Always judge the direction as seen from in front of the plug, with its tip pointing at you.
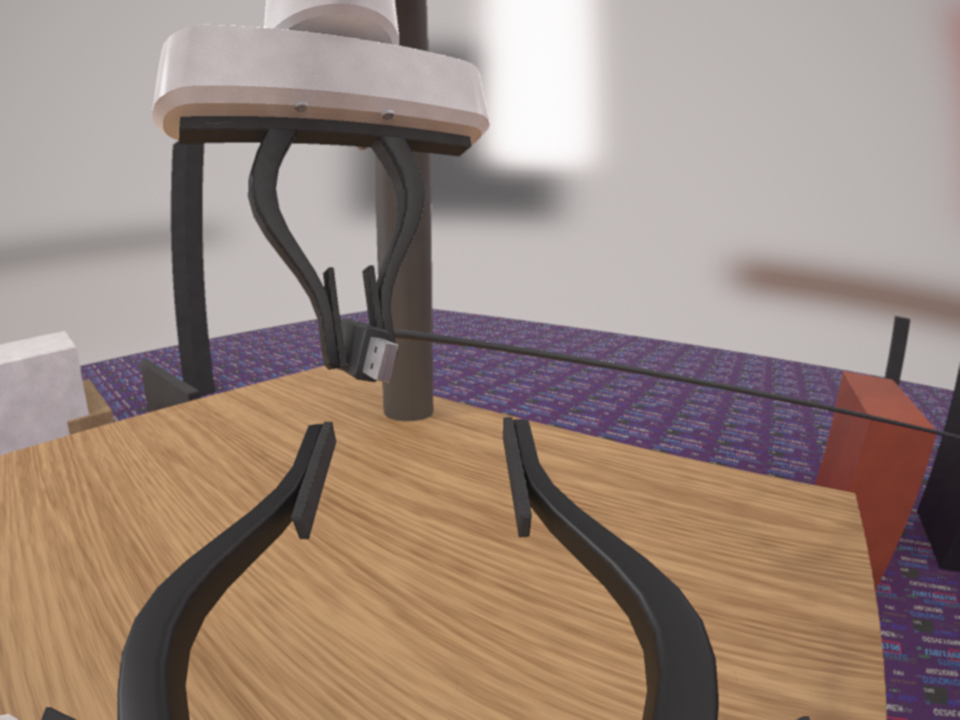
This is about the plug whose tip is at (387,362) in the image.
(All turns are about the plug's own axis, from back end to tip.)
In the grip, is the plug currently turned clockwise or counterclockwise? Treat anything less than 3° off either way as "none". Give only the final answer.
Clockwise

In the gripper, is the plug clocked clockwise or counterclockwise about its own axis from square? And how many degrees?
Clockwise, 17°
